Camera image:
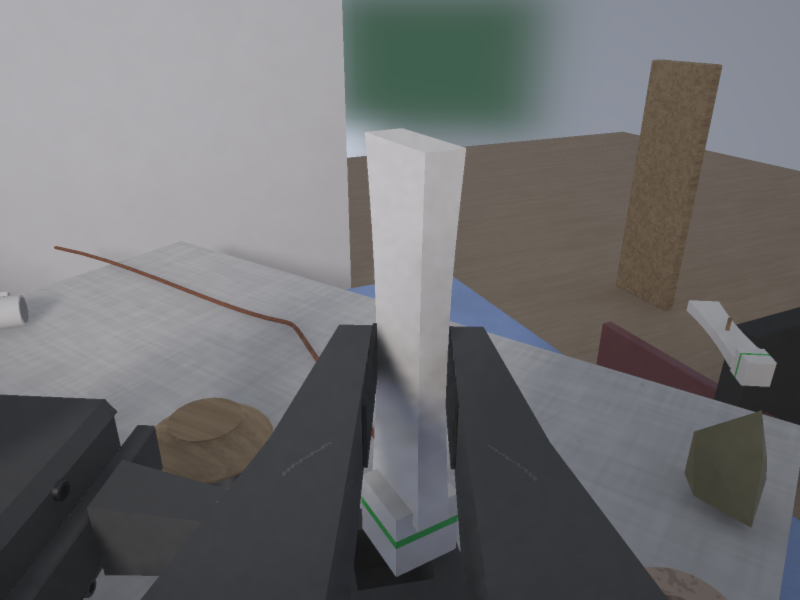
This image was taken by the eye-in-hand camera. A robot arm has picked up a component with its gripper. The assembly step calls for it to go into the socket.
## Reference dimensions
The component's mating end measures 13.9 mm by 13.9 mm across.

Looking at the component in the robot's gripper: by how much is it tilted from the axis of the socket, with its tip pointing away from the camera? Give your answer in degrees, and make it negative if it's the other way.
0.8
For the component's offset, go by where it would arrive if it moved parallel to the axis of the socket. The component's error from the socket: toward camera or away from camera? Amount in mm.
Away from camera, 1.2 mm.
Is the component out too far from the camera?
Yes
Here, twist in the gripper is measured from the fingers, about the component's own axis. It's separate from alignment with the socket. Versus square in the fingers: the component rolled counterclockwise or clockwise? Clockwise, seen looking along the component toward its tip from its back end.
Counterclockwise
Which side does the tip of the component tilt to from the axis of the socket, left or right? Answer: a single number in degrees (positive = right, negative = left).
0.1
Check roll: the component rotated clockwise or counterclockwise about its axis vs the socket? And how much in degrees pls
19.1 degrees counterclockwise
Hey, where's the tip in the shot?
[408, 540]
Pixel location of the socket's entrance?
[390, 553]
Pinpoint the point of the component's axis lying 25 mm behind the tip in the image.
[409, 442]
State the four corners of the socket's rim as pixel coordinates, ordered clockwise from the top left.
[348, 531], [418, 521], [435, 578], [357, 590]
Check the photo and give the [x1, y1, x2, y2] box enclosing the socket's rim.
[348, 521, 435, 590]
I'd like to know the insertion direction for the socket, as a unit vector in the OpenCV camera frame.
[0.00, 0.91, 0.41]
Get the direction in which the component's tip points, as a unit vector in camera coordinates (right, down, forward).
[0.00, 0.90, 0.43]
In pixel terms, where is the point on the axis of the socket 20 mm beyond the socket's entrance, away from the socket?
[389, 476]
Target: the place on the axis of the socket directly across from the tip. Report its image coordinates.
[390, 544]
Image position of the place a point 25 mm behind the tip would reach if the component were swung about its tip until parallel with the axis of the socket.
[409, 440]
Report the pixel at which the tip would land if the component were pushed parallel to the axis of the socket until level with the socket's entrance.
[408, 549]
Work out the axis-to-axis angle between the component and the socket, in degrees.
0.9
